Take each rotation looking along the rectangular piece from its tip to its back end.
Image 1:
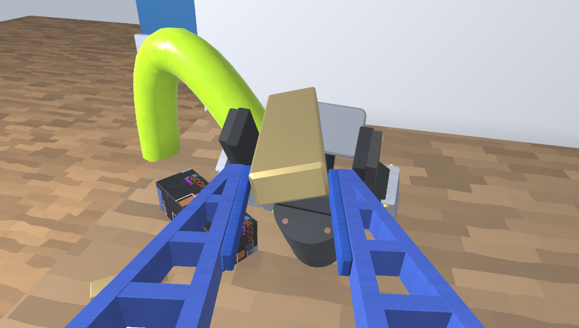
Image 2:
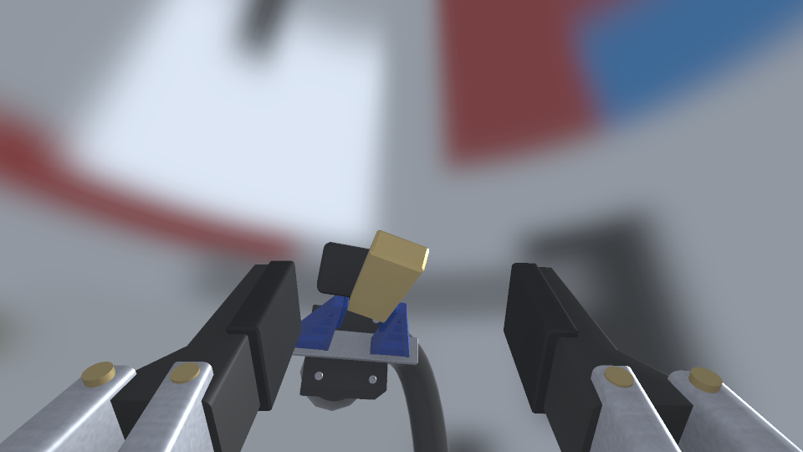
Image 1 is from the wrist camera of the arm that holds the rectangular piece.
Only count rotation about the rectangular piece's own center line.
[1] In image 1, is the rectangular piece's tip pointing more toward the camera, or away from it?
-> away
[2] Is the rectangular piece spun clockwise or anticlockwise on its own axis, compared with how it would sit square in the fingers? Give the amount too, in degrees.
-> clockwise, 14 deg
